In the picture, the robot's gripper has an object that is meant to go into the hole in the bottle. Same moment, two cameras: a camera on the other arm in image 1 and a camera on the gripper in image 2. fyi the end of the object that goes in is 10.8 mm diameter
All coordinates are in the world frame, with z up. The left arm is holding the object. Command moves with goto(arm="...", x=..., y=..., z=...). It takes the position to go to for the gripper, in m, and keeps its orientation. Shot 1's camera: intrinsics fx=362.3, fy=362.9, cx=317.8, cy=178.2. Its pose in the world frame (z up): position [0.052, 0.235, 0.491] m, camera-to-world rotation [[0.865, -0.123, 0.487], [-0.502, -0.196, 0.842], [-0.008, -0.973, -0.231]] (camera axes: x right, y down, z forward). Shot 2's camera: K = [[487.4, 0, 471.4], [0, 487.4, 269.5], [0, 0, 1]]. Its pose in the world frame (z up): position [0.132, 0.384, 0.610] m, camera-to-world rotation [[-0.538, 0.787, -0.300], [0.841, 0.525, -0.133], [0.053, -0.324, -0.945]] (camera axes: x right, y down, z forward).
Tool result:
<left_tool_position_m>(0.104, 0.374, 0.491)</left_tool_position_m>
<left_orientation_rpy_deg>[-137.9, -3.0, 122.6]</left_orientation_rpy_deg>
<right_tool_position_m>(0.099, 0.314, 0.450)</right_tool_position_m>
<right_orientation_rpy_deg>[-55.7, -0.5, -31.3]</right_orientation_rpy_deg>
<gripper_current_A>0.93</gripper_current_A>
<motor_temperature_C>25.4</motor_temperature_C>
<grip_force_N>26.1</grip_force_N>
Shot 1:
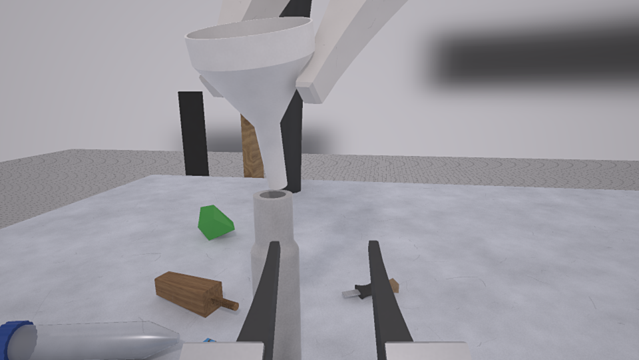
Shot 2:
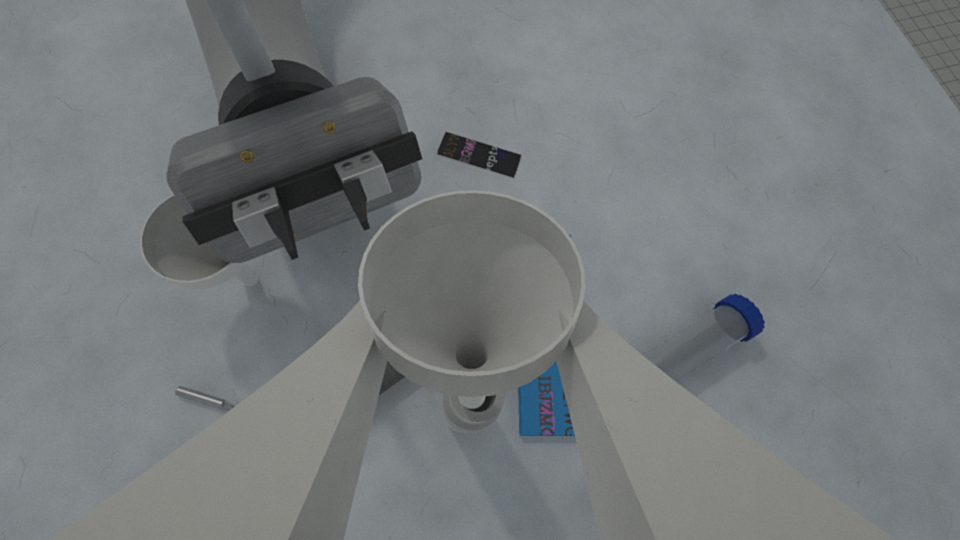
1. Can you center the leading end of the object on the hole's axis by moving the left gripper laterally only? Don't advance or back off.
goto(arm="left", x=0.102, y=0.375, z=0.491)

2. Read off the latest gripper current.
0.93 A
